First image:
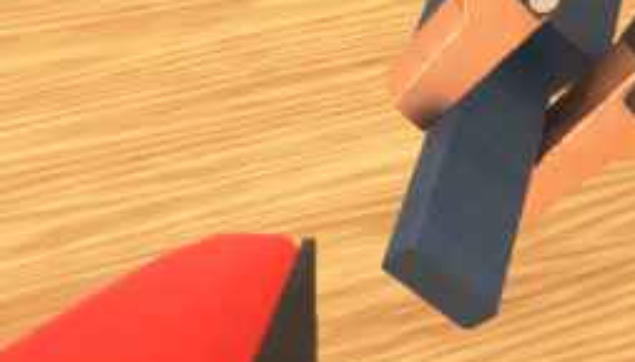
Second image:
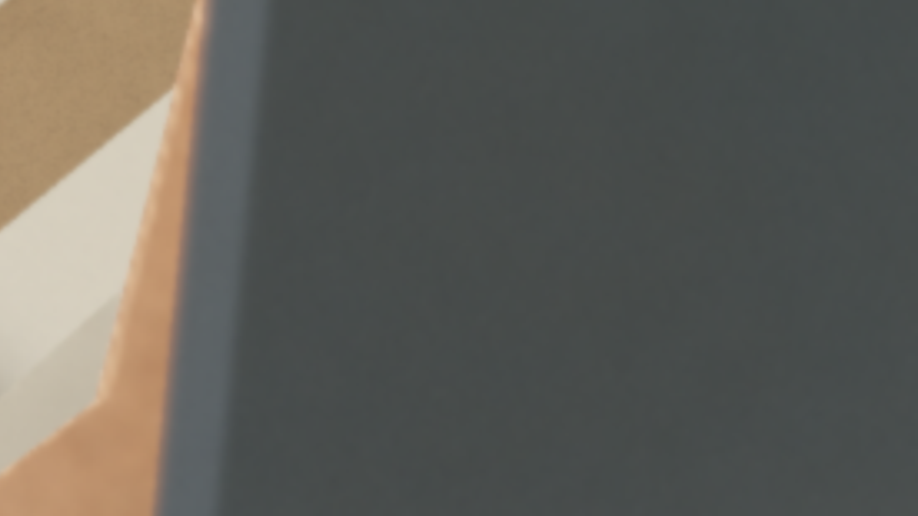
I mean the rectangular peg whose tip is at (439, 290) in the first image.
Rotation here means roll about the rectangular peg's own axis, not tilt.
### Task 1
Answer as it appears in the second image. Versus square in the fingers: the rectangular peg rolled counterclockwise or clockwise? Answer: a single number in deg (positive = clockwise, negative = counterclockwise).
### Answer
6
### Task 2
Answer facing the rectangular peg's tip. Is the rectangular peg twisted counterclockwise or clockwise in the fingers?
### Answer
Counterclockwise
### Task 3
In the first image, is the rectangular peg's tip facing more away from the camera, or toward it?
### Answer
Toward
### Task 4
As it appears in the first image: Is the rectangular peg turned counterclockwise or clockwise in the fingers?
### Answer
Counterclockwise
